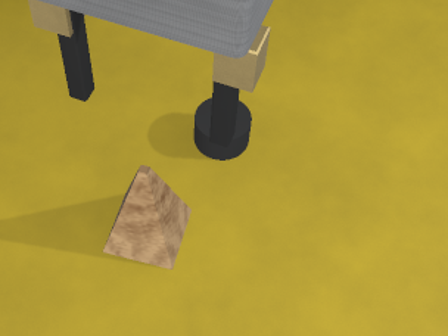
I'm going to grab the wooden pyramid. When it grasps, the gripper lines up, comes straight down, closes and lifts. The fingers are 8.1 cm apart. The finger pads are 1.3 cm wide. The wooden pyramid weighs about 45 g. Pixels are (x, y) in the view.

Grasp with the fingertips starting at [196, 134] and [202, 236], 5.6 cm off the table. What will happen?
The fingers miss it, and close on air.
